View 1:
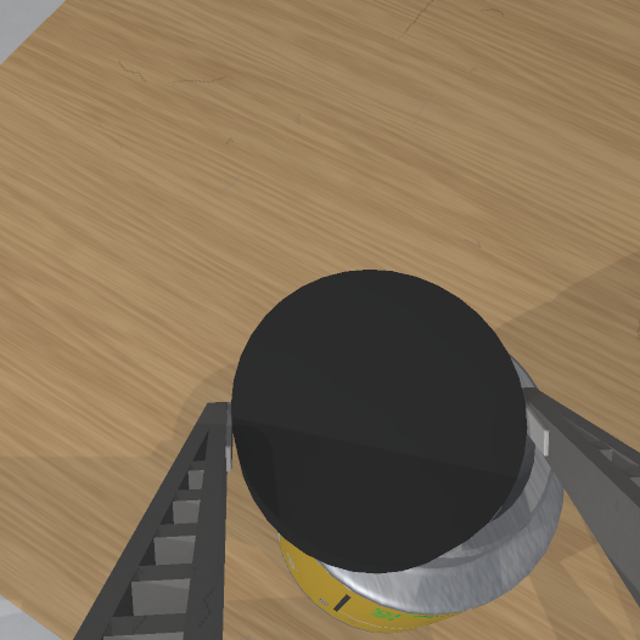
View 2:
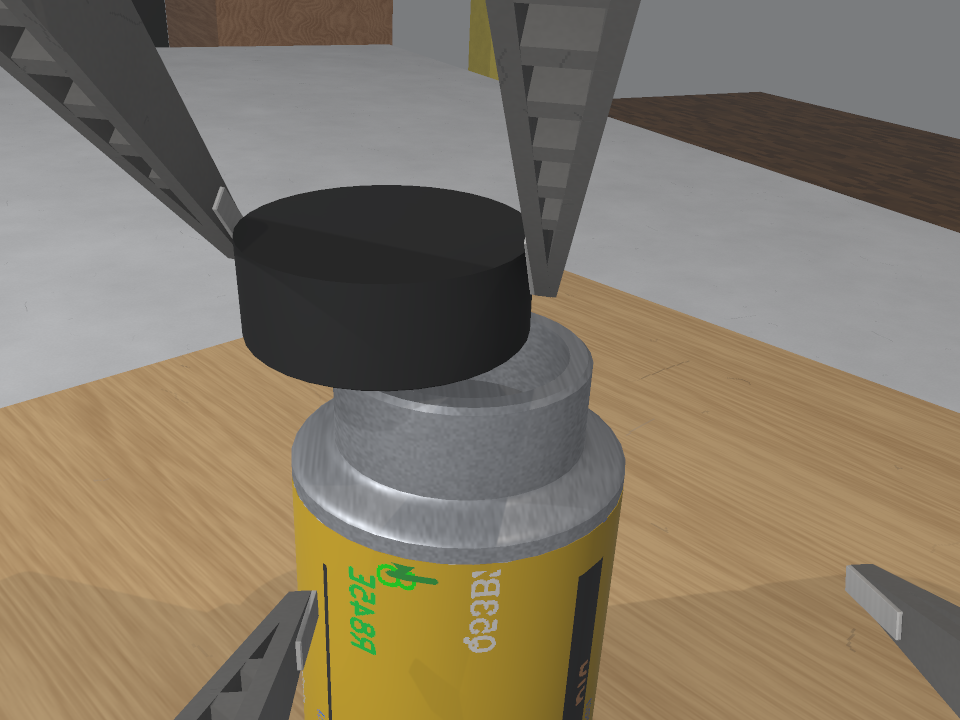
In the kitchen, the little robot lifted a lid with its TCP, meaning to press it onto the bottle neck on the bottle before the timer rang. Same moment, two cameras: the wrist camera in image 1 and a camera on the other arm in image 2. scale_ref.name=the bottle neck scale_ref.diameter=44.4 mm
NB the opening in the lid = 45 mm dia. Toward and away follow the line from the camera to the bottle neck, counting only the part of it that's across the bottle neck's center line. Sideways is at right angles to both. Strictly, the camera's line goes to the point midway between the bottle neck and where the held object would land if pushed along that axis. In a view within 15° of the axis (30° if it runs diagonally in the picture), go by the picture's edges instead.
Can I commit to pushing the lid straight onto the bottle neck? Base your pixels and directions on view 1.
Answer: Not yet. Move the lid 11.0 mm to the right and 7.6 mm further from the camera. Then push it straight on.
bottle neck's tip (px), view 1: (437, 429)
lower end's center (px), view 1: (368, 428)
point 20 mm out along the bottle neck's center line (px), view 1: (459, 396)
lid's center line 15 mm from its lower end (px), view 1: (376, 407)
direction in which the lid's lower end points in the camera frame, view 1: [0.00, 0.49, 0.87]
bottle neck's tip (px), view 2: (463, 347)
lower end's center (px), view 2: (388, 323)
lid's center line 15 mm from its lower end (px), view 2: (386, 240)
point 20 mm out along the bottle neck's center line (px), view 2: (468, 235)
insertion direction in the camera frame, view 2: [-0.05, 0.90, 0.43]
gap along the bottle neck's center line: 2.8 mm
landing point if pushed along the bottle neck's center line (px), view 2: (388, 337)
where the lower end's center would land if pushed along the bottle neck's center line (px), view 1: (366, 432)
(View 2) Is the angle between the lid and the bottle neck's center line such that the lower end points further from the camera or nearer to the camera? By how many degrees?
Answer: further, 1.4°
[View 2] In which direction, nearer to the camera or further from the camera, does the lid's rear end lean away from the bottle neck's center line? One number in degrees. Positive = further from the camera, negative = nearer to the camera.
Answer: -1.4
